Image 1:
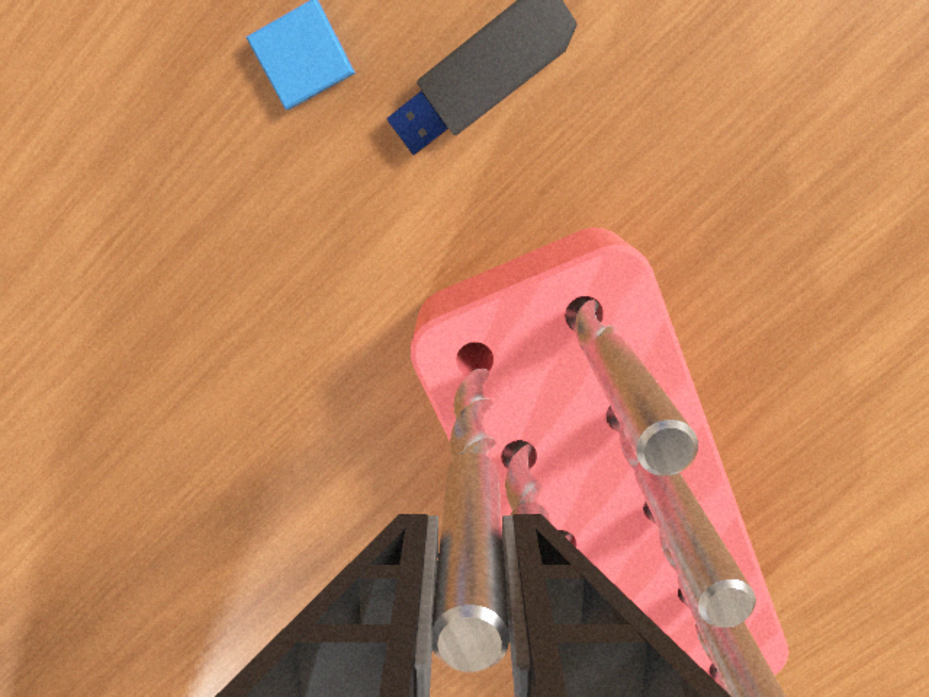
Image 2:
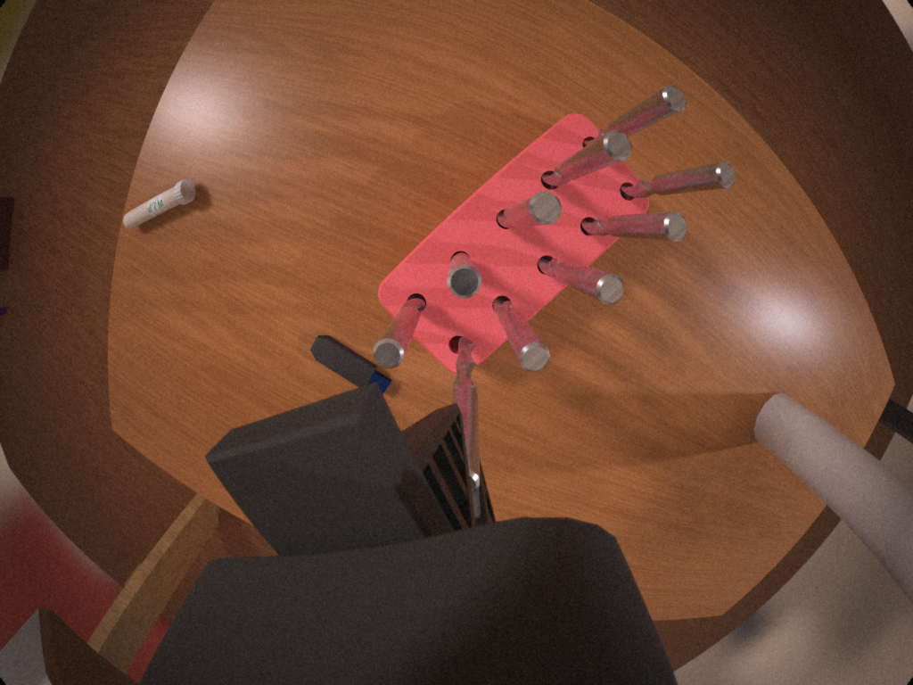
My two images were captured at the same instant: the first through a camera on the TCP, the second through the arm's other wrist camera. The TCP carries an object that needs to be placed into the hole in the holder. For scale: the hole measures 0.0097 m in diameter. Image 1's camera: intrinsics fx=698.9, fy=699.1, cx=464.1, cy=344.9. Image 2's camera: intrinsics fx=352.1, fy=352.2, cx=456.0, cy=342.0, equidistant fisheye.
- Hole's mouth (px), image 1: (474, 359)
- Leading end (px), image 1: (474, 380)
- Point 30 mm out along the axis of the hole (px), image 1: (476, 404)
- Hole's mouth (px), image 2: (458, 344)
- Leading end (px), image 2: (467, 343)
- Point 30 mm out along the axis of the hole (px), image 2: (458, 366)
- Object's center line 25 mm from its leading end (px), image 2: (466, 362)
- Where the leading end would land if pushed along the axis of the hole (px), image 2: (467, 342)
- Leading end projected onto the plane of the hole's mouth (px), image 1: (474, 378)
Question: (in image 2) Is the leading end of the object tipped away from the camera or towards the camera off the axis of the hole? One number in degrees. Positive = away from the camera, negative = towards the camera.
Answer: -2
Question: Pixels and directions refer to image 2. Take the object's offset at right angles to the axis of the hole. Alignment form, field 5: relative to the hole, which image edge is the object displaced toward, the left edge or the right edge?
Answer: Right edge
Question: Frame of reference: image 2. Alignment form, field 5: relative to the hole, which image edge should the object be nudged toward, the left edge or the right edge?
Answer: Left edge
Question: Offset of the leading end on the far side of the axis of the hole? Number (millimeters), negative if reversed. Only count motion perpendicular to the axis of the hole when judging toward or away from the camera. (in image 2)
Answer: -1.2
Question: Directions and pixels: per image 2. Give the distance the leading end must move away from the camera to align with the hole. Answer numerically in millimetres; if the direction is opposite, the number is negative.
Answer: 1.2
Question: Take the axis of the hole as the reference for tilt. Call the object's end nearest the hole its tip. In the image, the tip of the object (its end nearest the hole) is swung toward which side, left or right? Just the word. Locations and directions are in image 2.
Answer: right
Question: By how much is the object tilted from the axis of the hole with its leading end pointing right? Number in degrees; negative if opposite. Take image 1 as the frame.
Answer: 1
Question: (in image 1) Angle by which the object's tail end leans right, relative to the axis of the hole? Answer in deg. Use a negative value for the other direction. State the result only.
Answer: -1
